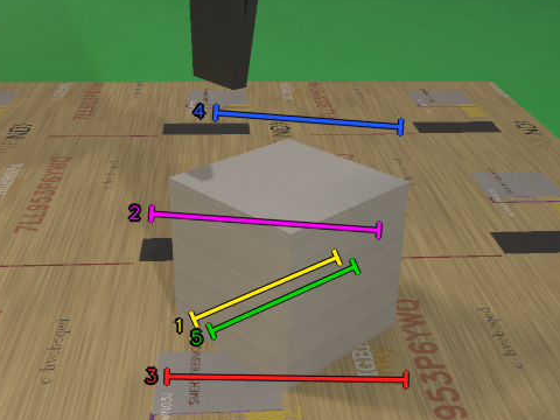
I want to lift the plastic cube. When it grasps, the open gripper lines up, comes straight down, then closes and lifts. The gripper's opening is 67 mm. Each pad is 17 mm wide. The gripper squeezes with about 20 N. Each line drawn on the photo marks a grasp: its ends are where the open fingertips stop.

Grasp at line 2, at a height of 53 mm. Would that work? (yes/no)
no
